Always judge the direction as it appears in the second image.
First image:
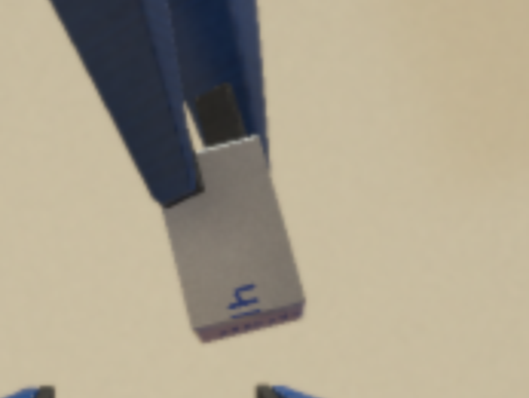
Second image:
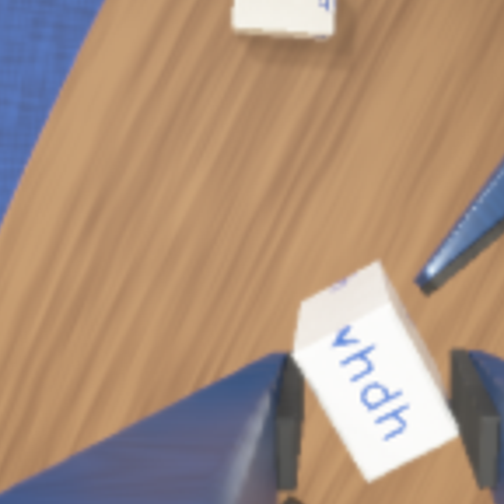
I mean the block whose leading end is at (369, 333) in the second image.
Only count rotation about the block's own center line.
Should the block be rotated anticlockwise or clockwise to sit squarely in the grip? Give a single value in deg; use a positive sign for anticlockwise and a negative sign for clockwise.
-29
